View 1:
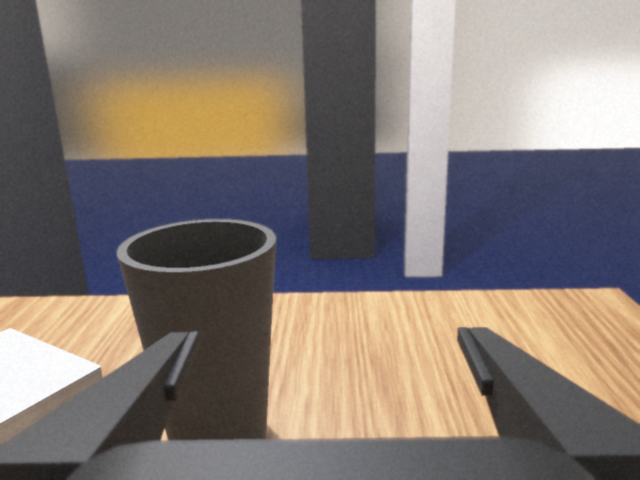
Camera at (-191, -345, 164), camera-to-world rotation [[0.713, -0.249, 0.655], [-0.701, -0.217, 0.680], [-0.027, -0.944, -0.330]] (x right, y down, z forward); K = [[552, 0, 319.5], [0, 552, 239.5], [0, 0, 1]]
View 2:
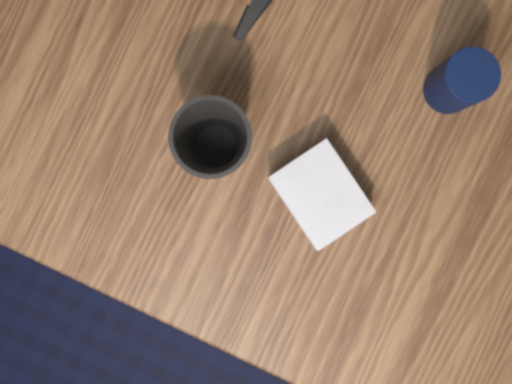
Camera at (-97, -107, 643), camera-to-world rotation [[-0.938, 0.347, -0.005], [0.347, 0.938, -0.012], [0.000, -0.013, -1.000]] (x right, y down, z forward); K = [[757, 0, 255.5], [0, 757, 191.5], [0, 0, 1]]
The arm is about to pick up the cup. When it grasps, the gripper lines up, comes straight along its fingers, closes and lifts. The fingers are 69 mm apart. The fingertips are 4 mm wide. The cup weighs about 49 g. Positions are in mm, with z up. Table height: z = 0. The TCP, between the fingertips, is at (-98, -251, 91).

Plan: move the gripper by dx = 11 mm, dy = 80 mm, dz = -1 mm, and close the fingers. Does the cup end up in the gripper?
Yes

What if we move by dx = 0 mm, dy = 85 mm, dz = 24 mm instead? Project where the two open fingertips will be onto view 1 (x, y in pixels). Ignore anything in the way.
(62, 198) and (254, 193)

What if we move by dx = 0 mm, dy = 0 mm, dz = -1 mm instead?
(200, 341) and (456, 337)

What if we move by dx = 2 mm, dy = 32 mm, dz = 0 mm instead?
(149, 299) and (370, 295)

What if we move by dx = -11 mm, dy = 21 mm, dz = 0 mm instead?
(123, 326) and (367, 322)

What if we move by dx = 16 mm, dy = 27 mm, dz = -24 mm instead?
(203, 356) and (409, 352)

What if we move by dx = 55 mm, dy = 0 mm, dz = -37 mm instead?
(342, 372) and (537, 369)

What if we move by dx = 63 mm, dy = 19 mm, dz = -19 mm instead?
(319, 303) and (502, 300)

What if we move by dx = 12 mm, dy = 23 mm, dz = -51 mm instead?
(206, 433) and (408, 430)
